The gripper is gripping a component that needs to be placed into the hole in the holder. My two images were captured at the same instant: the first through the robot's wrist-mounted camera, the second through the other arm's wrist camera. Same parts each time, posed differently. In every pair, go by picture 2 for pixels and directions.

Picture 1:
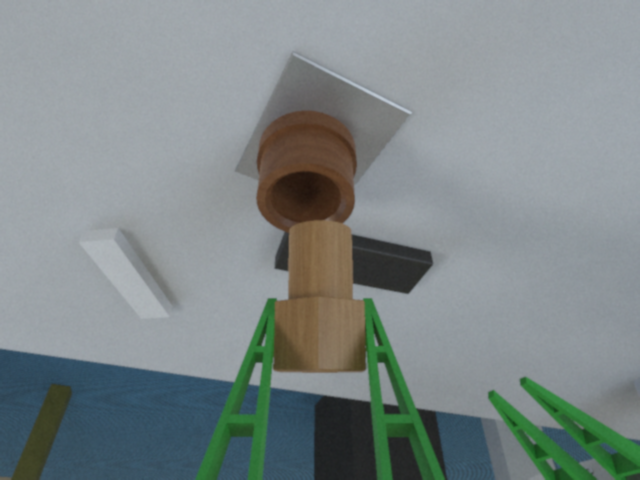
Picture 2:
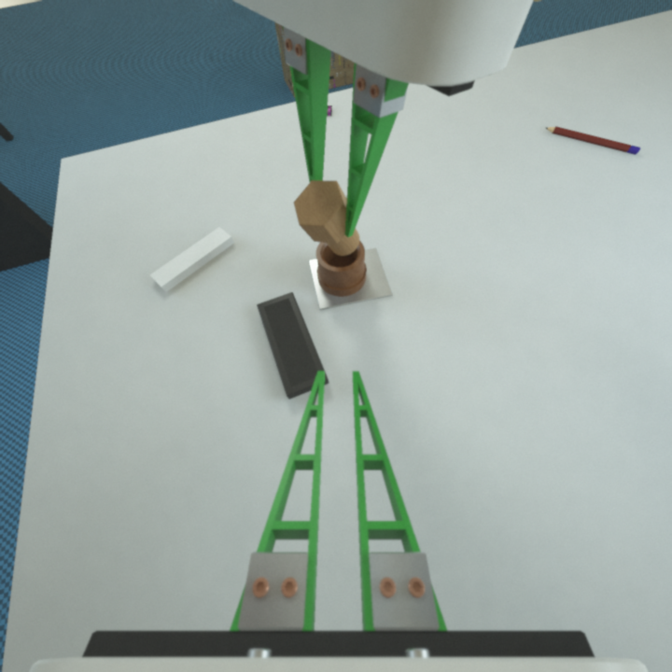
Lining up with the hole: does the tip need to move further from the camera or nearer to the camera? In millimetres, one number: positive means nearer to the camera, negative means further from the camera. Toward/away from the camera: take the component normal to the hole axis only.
-4.4
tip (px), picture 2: [344, 241]
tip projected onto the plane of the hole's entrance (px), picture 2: [345, 255]

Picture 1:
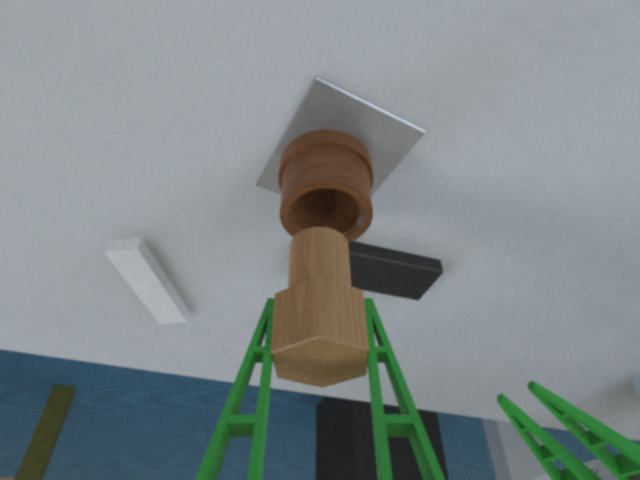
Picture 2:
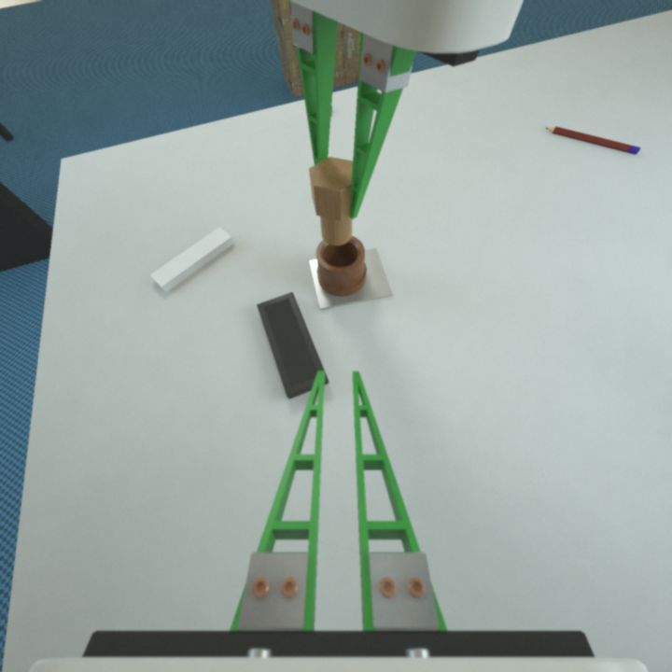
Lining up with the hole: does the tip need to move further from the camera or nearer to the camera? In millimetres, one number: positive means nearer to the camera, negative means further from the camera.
2.6
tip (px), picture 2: [336, 233]
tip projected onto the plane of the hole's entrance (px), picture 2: [337, 249]

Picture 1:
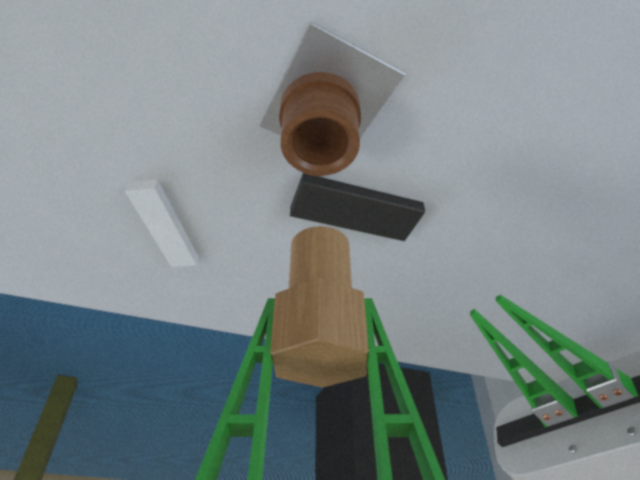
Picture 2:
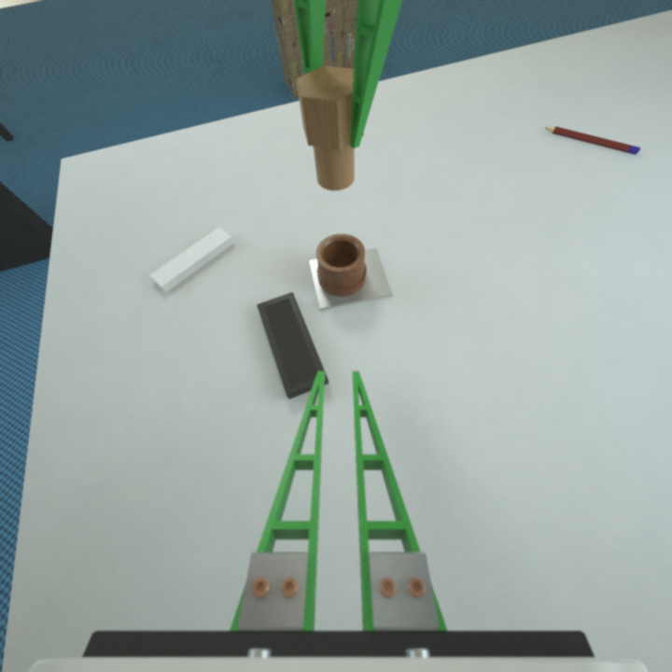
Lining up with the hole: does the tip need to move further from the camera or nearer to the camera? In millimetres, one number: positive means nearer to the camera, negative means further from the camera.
0.0
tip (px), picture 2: [335, 178]
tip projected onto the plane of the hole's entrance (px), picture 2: [340, 251]

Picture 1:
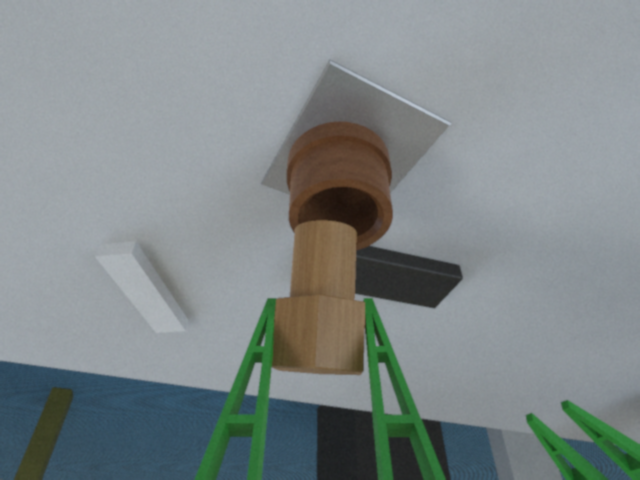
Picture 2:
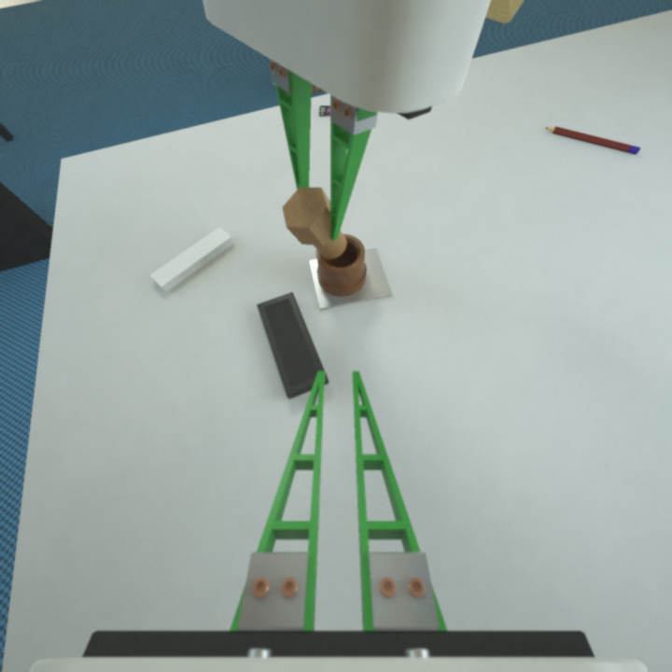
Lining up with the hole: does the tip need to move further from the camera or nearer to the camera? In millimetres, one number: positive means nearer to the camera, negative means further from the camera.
3.1
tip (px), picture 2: [332, 245]
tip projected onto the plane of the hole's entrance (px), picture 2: [333, 249]

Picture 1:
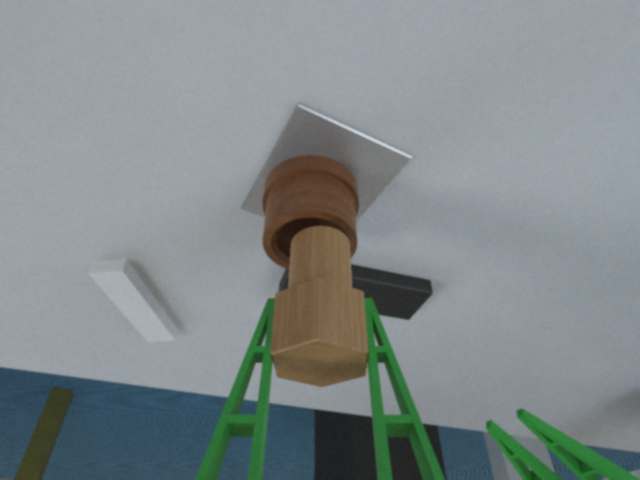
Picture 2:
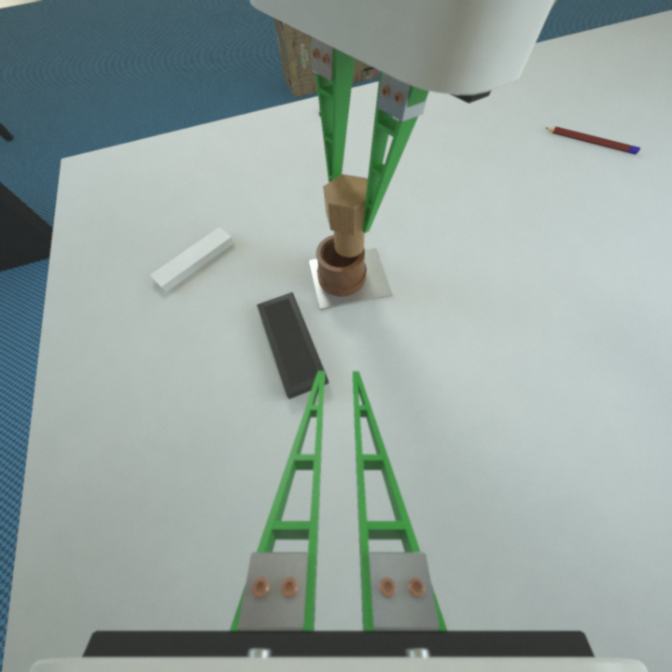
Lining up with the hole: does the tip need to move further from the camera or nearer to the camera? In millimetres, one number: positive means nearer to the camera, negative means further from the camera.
0.5
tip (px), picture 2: [349, 245]
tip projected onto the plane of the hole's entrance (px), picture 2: [349, 250]

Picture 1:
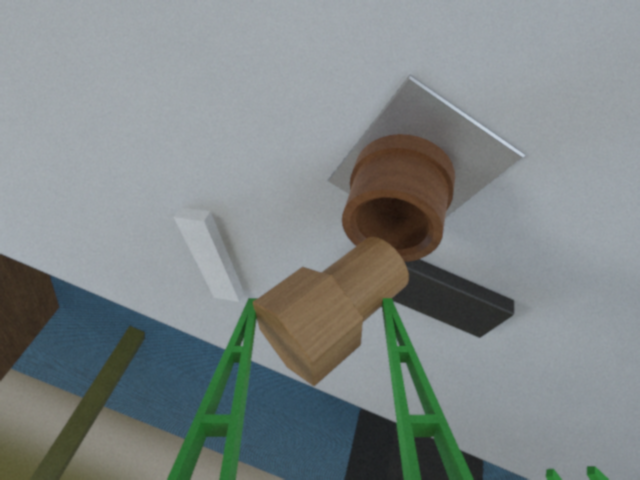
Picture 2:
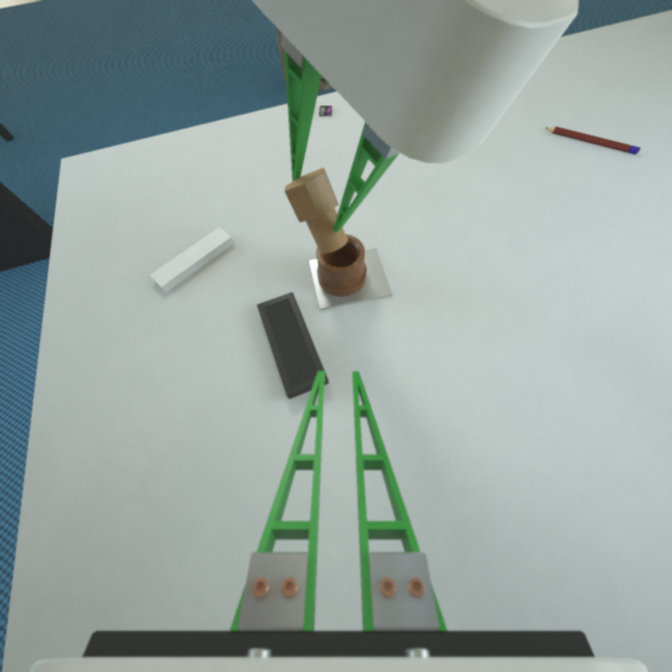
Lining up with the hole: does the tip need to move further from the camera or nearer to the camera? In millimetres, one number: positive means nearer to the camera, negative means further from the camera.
-4.3
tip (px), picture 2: [333, 245]
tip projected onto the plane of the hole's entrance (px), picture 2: [334, 256]
